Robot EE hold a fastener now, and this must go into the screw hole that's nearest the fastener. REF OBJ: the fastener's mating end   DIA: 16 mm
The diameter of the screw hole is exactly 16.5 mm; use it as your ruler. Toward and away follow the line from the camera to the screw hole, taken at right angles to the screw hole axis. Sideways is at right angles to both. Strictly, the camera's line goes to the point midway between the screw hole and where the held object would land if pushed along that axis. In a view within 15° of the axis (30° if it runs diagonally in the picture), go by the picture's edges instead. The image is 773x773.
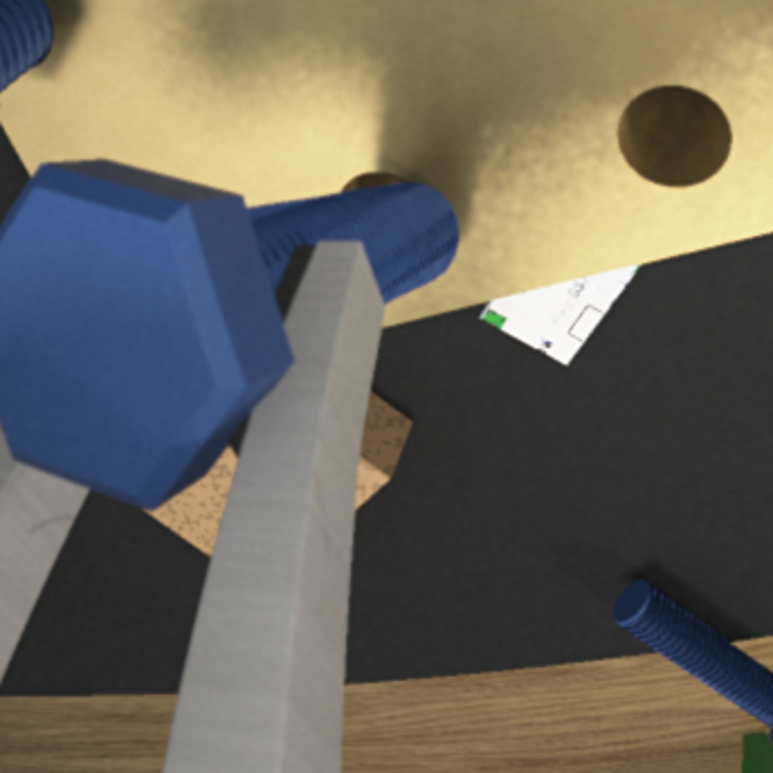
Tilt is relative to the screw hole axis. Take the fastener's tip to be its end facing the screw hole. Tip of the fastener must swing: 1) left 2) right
1
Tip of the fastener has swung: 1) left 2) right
2
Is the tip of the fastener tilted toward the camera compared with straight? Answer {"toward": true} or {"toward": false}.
{"toward": false}
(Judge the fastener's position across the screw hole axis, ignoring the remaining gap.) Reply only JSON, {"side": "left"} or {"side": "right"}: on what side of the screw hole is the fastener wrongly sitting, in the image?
{"side": "right"}
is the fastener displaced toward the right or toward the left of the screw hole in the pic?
toward the right
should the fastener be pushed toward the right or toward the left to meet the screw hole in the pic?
toward the left
